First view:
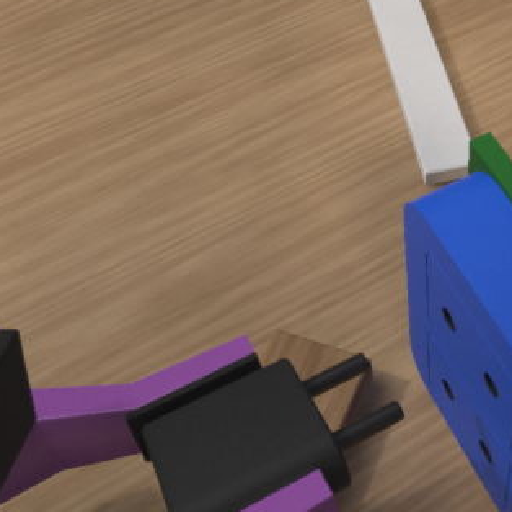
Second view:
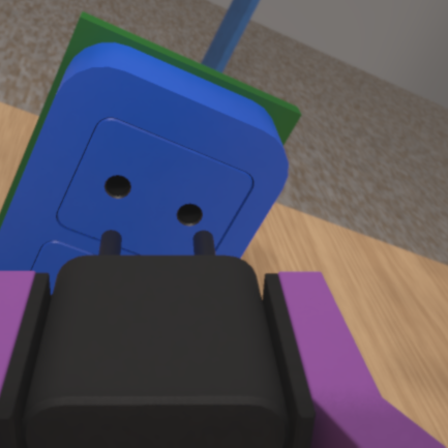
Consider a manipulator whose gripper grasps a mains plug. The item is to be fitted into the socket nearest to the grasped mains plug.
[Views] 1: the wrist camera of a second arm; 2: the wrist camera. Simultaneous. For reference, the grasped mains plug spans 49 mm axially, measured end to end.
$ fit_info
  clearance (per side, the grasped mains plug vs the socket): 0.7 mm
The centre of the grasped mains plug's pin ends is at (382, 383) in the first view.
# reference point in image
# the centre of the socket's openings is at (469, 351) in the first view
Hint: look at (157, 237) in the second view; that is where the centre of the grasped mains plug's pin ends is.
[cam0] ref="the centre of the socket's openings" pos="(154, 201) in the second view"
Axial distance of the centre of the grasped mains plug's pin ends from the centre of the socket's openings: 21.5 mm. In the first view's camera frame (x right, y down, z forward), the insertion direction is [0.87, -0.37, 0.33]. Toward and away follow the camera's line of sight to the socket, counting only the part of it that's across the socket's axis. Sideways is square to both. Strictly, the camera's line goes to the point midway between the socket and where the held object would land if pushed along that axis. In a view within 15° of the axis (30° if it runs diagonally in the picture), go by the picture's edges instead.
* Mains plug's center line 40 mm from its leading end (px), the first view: (208, 473)
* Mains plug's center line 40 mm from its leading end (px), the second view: (156, 387)
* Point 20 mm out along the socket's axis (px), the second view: (153, 249)
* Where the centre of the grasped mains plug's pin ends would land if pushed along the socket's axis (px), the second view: (157, 186)
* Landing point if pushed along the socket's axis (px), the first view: (467, 339)
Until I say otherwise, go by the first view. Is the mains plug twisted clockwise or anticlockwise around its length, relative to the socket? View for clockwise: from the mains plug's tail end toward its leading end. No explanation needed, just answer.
Anticlockwise
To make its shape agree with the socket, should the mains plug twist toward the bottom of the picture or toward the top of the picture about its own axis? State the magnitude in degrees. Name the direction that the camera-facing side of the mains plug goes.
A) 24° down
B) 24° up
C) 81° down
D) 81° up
A
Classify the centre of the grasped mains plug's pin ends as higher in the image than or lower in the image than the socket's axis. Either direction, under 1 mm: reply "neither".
Higher
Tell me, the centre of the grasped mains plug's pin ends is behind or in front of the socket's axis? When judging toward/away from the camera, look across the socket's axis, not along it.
In front
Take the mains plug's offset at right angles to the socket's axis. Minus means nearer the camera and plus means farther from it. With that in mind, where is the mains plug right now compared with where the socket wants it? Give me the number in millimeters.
-3 mm
